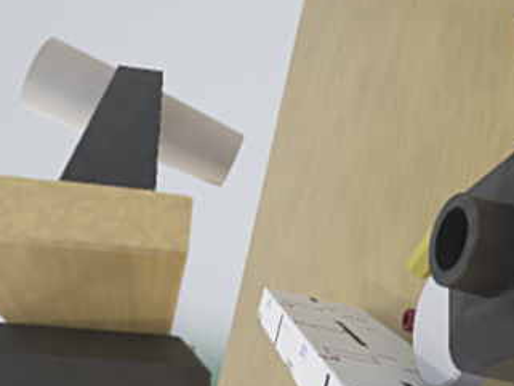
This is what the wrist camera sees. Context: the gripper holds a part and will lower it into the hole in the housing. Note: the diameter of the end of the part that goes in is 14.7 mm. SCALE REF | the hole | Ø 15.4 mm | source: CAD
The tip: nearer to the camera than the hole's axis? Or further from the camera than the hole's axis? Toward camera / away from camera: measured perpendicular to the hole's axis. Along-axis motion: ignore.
nearer
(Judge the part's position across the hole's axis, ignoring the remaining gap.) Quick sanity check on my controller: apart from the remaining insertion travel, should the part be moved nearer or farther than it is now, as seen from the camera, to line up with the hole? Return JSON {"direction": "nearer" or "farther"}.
{"direction": "farther"}
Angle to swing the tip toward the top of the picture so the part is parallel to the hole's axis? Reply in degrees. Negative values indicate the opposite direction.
10
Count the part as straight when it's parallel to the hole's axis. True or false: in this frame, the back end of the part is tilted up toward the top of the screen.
True
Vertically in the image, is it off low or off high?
High
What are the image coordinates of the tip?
[232, 160]
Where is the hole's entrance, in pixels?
[450, 238]
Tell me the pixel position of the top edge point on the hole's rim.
[458, 206]
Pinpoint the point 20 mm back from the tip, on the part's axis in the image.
[145, 121]
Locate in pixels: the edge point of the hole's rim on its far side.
[436, 234]
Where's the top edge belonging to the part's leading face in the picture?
[244, 134]
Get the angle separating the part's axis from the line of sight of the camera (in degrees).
85
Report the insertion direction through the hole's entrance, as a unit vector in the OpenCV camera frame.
[0.96, 0.25, 0.15]
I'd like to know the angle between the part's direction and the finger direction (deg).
106
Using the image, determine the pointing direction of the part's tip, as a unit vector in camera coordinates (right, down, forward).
[0.90, 0.41, 0.15]
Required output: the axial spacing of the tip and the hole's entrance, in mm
54.1
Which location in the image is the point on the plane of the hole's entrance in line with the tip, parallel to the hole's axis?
[460, 220]
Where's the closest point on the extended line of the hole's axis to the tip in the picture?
[225, 181]
